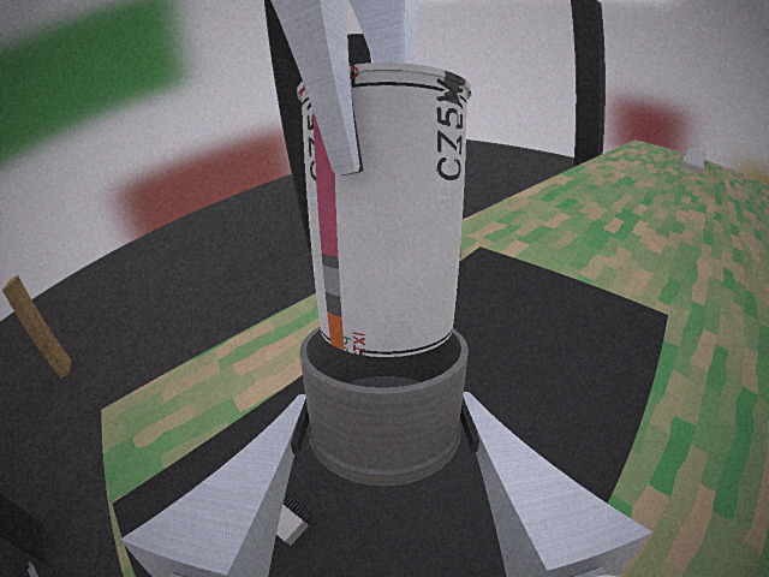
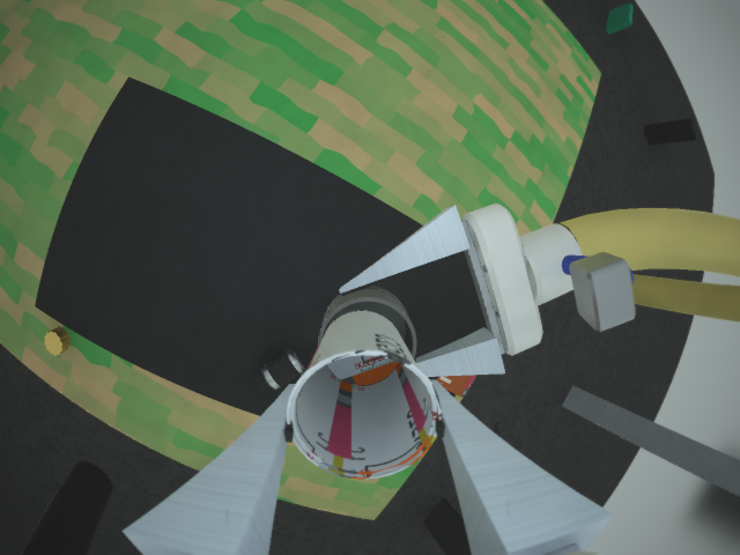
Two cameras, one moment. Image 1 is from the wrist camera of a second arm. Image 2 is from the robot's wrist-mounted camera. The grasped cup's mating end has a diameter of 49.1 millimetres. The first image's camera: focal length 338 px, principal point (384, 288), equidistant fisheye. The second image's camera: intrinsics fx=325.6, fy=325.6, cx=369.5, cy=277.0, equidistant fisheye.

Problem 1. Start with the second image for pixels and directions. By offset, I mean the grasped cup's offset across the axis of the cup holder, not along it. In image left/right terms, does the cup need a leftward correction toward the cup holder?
No
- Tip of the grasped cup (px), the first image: (386, 324)
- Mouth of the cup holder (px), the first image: (383, 343)
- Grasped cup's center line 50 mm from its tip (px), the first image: (385, 186)
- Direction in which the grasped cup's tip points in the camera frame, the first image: [0.01, 0.95, 0.32]
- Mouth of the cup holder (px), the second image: (367, 346)
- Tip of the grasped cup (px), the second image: (361, 349)
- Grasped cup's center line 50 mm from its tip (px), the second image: (362, 384)
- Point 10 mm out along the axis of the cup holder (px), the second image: (368, 351)
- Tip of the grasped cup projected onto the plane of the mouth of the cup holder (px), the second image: (361, 346)
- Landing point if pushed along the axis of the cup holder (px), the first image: (386, 338)
